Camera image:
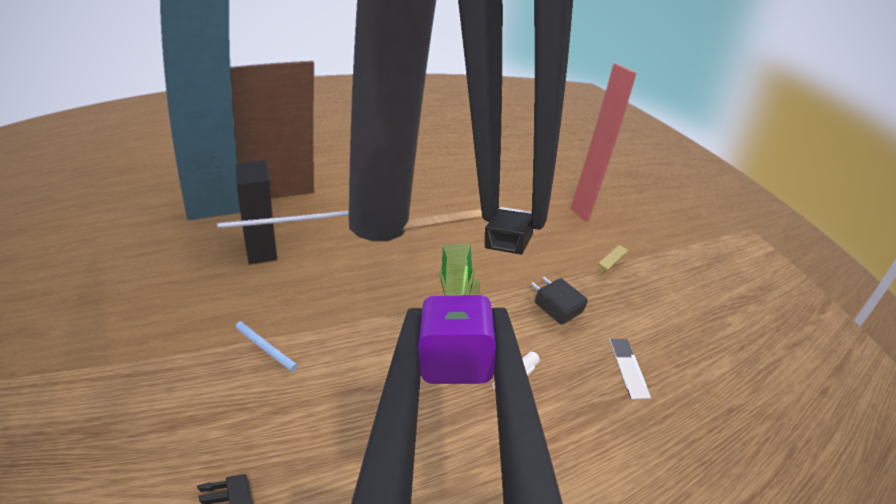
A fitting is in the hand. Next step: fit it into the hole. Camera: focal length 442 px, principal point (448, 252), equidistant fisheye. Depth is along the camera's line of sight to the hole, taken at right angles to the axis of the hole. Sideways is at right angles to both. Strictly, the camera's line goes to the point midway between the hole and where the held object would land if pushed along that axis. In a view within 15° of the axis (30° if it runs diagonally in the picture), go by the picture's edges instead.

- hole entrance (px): (503, 241)
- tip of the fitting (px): (456, 250)
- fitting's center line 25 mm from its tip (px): (457, 281)
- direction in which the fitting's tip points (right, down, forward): [0.02, -0.49, 0.87]
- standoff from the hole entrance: 3.3 mm
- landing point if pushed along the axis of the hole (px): (459, 247)
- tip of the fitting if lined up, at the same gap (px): (501, 244)
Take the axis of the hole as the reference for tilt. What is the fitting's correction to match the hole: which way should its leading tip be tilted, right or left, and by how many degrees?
Right, 19 degrees
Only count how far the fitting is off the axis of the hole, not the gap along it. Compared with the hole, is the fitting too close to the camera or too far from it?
Too far
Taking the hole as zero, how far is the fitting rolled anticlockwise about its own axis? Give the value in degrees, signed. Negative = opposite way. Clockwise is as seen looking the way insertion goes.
0
